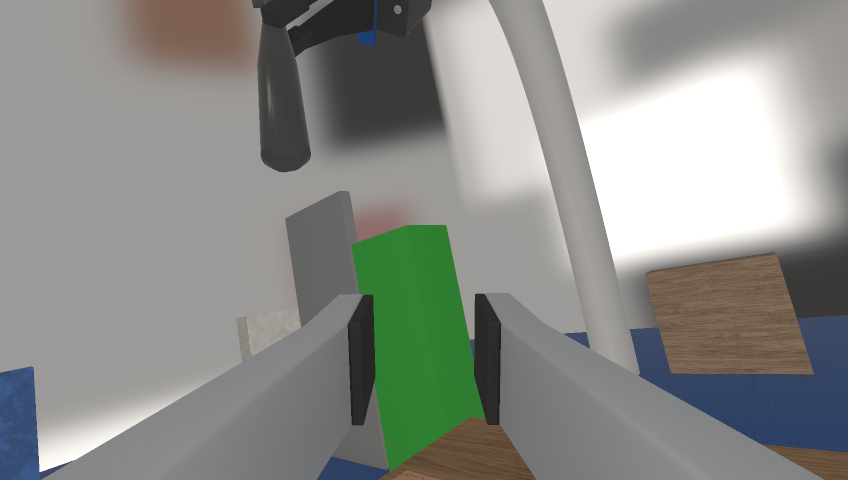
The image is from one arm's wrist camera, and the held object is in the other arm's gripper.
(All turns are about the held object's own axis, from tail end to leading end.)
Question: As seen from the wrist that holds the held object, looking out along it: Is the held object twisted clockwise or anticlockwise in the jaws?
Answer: Clockwise
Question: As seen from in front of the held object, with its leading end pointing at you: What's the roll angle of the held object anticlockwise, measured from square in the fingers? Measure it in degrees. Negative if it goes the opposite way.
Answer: 6.3
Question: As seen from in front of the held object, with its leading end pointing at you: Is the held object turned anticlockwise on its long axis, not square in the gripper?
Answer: Yes
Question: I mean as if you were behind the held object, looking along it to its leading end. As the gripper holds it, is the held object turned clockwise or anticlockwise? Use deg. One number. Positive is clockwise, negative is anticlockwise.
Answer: 6.3
